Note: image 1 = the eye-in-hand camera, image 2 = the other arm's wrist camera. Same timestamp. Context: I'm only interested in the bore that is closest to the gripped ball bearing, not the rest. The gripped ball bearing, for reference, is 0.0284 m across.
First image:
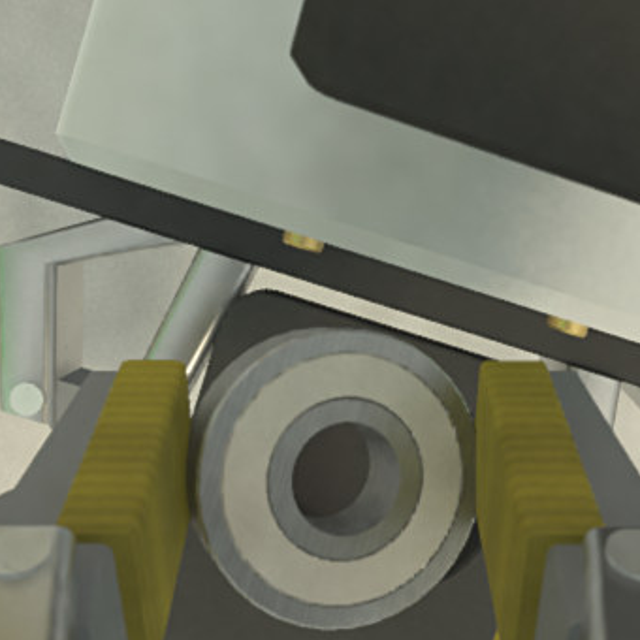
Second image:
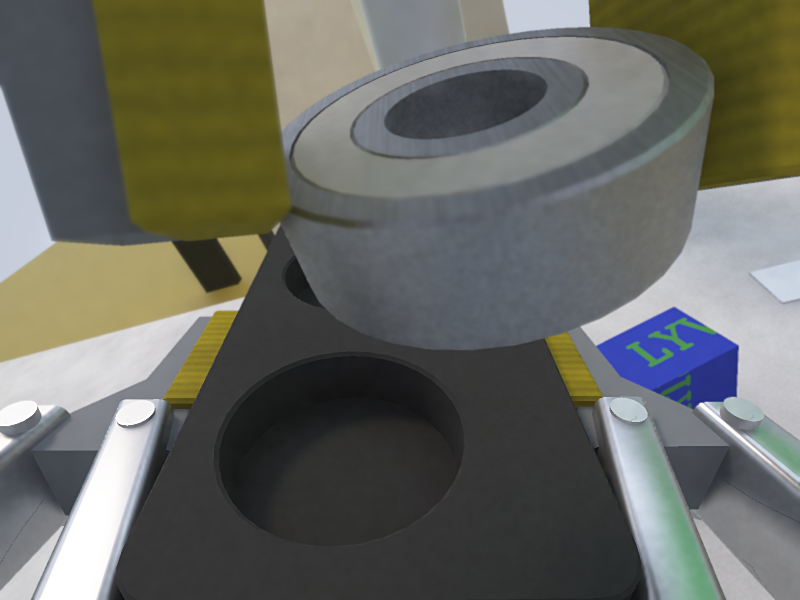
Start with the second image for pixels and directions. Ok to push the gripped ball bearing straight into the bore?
No. Swing the gripped ball bearing's back end 14° to the right and 9° further from the camera, pivoting on its leading end. Shift the gripped ball bearing 12.8 mm to the left and 5.9 mm further from the camera. Then guide it straight in.
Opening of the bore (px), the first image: [395, 486]
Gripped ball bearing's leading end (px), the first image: [320, 465]
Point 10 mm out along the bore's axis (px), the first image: [401, 505]
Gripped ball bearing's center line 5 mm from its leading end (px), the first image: [335, 472]
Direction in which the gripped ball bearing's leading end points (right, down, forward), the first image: [-0.30, 0.00, 0.95]
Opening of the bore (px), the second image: [344, 428]
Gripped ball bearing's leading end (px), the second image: [480, 212]
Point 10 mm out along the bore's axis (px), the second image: [339, 364]
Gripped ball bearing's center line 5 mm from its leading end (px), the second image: [470, 152]
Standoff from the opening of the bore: 30.0 mm
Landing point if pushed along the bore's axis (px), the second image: [454, 469]
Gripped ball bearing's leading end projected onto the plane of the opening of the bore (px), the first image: [319, 416]

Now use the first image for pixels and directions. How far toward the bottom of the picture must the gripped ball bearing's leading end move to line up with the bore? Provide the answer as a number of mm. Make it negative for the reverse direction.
9.6

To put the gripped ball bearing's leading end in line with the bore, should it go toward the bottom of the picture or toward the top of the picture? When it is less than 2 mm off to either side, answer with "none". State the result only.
Down
